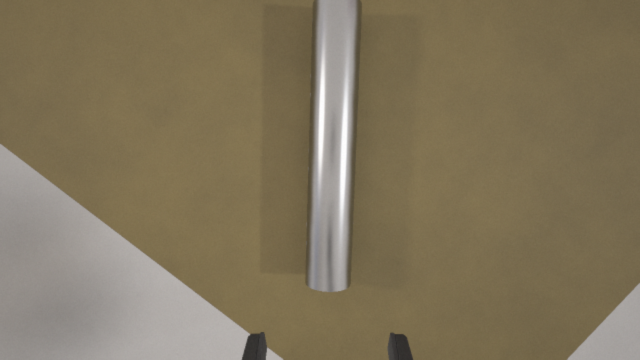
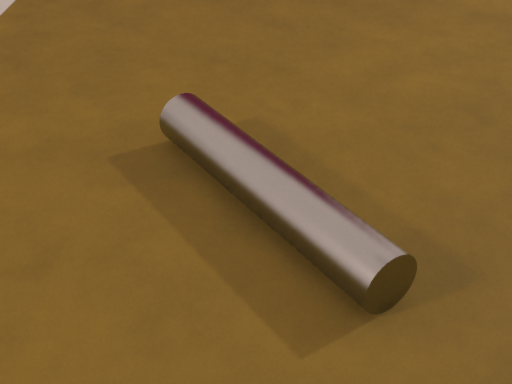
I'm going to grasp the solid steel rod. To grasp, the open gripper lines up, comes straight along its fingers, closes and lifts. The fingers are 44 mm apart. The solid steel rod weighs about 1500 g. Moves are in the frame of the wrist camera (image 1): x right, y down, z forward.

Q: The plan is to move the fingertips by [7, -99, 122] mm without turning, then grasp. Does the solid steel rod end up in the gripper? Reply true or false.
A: false

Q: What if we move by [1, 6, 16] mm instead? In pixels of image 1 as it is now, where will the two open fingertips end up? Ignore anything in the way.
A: [275, 337] and [384, 337]

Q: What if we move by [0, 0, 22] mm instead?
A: [273, 317] and [378, 317]

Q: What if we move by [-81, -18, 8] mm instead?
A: [56, 283] and [171, 283]

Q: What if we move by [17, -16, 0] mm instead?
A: [312, 295] and [434, 295]
